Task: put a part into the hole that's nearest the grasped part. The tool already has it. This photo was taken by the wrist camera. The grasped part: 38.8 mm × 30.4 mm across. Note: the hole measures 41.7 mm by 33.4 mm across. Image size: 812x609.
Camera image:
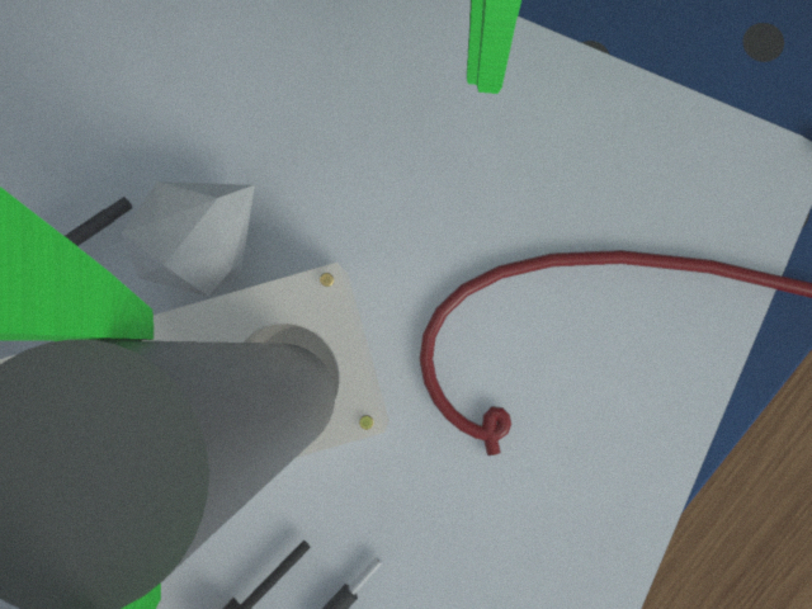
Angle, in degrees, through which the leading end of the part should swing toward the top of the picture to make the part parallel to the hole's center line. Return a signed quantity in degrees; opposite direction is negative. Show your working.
Leading end at (281, 397)
50 mm back along its center line: (242, 412)
If it were straight, that would be at (242, 412)
The difference has a component of 0.0 px toward the top of the picture
At about 3.64 px/mm, that's 0.0 / 3.64 = 0.0 mm
Its back end leans asin(0.0 / 50) = 0° that way
So: 0

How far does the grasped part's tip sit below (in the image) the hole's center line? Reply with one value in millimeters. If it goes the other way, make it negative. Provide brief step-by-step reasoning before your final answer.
Leading end at (281, 397), hole at (282, 378)
Gap along the axis ≈ 11.0 mm
Pushed straight in, it lands at (287, 394)
Its miss has a component of 15.9 px toward the bottom of the picture
Scale that way ≈ 2.67 px/mm
Offset = 15.9 / 2.67 = 6.0 mm
So: +6.0

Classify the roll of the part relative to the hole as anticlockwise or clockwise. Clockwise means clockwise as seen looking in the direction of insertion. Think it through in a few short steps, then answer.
Across its leading end, its midline runs from (279, 343) to (283, 451)
Matched to the hole, that would run from (267, 345) to (295, 449)
So it's rolled about 13° clockwise
So: clockwise

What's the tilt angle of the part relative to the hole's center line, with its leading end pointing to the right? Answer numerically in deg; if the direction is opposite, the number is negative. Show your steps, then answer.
Leading end at (281, 397)
50 mm back along its center line: (242, 412)
If it were straight, that would be at (242, 412)
The difference has a component of 0.0 px to the left
At about 3.57 px/mm, that's 0.0 / 3.57 = 0.0 mm
Its back end leans asin(0.0 / 50) = 0° that way
So: 0

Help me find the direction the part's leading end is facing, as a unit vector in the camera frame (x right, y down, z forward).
[0.03, 0.07, 1.00]
